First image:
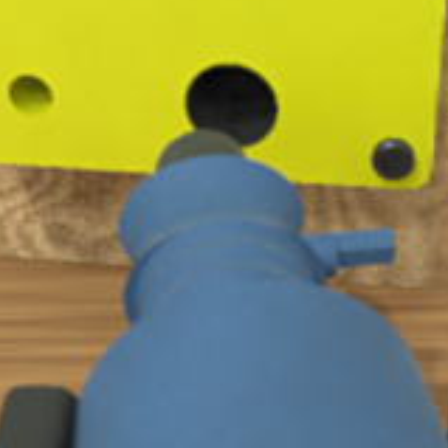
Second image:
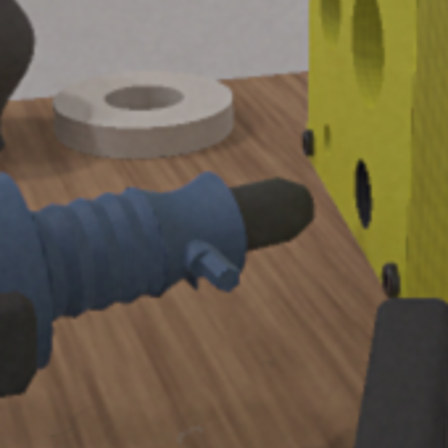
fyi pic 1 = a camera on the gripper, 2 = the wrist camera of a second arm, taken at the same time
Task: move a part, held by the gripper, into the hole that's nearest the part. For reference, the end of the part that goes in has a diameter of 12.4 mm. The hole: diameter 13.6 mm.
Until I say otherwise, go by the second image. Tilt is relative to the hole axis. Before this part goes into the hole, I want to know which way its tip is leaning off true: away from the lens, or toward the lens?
Away from the lens
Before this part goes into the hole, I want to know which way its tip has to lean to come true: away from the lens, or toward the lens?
Toward the lens
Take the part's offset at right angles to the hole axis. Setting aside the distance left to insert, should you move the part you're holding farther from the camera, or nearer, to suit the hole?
Nearer
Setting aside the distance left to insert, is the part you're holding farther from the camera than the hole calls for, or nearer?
Farther
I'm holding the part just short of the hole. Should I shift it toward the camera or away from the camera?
I should shift it toward the camera.
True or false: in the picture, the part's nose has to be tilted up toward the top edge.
False
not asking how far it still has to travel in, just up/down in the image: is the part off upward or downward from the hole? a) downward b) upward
a
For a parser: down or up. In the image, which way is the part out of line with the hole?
down
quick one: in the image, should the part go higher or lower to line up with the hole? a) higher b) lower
a
